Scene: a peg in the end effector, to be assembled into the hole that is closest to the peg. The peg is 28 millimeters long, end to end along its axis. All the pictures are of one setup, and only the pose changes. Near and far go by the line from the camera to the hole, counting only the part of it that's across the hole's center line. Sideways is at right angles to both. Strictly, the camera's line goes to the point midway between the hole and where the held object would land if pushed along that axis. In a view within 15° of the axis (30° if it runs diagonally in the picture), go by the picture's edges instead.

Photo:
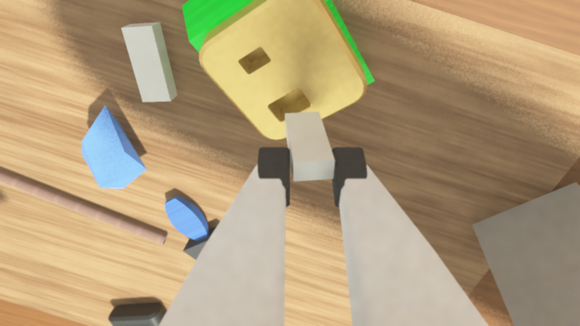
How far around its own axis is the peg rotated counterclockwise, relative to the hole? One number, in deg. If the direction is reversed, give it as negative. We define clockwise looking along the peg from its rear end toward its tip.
-33
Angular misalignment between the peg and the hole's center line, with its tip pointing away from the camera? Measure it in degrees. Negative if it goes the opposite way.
6
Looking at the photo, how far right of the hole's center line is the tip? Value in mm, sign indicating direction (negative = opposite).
4

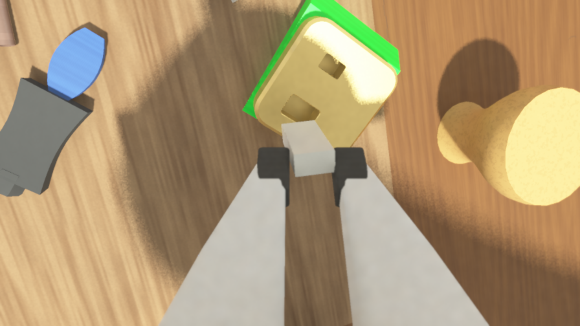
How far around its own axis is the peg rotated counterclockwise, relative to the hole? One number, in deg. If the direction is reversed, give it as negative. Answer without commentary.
38
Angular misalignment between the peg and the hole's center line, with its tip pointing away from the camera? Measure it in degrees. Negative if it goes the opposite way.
0
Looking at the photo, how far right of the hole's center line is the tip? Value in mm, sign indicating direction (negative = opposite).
-4

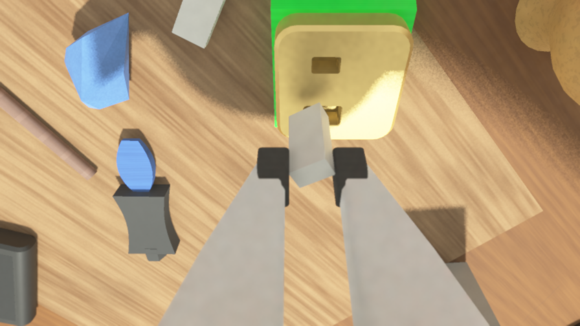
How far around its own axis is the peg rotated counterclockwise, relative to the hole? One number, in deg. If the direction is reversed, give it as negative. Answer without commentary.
29
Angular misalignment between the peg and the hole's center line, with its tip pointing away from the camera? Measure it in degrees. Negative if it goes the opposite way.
2
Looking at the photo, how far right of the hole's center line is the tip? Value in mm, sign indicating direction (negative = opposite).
-5

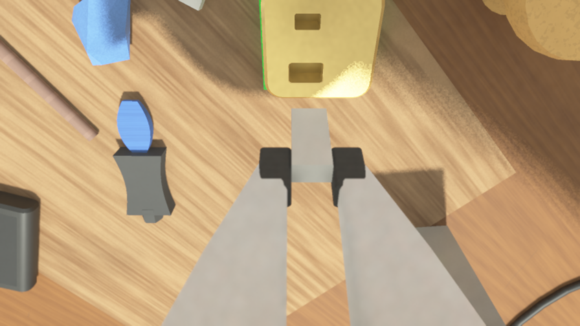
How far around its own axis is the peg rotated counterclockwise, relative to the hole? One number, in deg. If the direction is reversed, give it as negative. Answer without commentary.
0
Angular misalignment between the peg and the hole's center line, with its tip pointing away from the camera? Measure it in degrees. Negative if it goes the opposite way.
0
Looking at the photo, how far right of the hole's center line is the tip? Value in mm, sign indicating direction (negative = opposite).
0

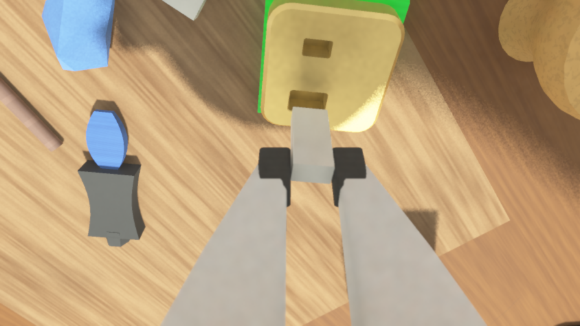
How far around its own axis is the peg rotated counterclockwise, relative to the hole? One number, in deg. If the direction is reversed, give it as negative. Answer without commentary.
0
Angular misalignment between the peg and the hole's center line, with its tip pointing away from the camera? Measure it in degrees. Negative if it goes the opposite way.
0
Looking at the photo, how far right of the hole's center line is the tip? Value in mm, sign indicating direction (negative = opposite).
0

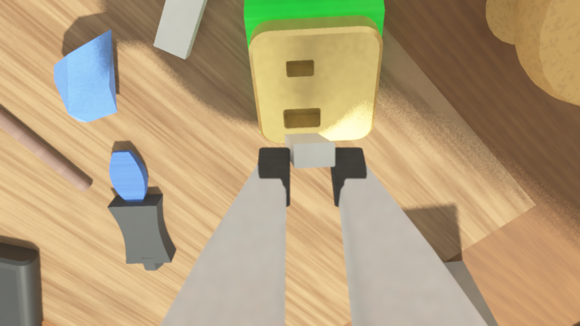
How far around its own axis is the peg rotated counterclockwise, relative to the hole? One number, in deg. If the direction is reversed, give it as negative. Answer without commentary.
-3
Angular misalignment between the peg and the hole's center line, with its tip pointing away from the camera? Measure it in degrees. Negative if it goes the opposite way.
33
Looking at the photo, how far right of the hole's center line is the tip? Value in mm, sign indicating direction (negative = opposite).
-1

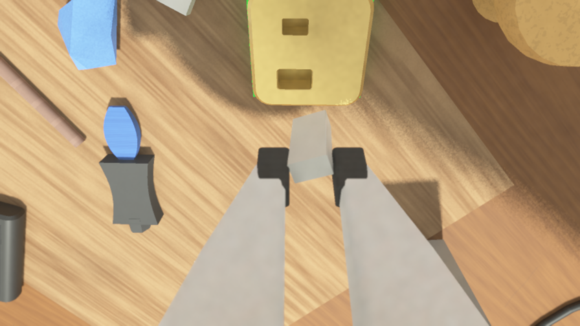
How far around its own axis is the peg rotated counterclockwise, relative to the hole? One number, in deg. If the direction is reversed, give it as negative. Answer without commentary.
20
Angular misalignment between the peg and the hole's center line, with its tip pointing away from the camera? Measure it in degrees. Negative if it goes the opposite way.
6
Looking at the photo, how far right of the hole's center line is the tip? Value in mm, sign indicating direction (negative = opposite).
6

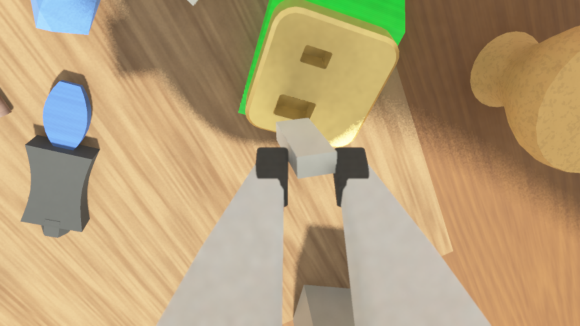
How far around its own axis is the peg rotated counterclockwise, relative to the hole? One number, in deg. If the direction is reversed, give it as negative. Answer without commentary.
19
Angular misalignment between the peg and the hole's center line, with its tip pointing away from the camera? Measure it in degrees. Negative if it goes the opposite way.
11
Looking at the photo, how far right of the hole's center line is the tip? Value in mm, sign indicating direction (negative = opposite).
-1
